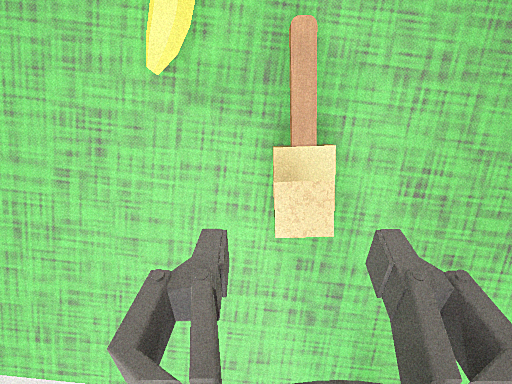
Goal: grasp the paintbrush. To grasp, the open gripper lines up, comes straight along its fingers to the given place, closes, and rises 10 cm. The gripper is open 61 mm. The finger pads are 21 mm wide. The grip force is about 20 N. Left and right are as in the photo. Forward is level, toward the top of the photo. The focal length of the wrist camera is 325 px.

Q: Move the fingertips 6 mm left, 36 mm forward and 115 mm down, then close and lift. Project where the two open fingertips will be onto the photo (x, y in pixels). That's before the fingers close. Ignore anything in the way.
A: [232, 142] and [313, 142]

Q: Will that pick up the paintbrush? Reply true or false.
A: false
